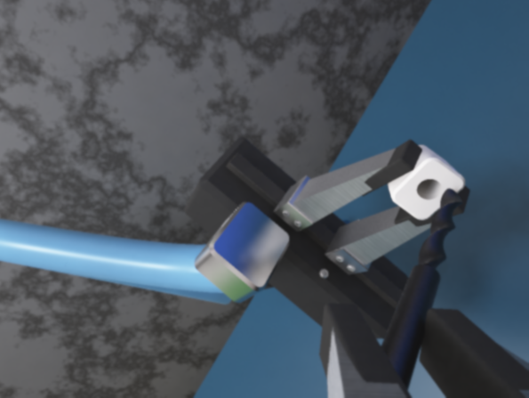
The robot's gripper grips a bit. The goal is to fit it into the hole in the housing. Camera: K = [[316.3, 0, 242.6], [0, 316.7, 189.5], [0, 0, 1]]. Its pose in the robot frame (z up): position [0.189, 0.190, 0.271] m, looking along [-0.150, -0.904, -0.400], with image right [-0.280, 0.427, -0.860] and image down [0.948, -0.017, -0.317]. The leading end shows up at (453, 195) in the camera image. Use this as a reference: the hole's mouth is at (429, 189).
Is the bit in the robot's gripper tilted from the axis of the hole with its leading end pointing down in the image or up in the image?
Up

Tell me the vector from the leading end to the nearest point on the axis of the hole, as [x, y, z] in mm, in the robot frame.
[0.6, -4.4, 5.0]

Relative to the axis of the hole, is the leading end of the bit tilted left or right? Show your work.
Leading end at (453, 195)
50 mm back along its center line: (419, 293)
If it were straight, that would be at (527, 285)
The difference has a component of 93.2 px left
At about 5.68 px/mm, that's 93.2 / 5.68 = 16.4 mm
Its tail end leans asin(16.4 / 50) = 19° that way, so its leading end points right
So: Right

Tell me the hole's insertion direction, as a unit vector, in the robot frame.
[-0.53, -0.67, -0.52]

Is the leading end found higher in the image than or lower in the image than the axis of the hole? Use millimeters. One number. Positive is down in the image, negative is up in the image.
0.3

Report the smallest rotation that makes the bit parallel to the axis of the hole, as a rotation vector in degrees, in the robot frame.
[-15, 0, 16]
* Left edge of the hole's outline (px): (416, 188)
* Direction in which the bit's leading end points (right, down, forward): [0.60, -0.43, 0.67]
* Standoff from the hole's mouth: 3.2 mm
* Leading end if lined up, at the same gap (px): (431, 192)
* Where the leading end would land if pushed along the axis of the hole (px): (450, 192)
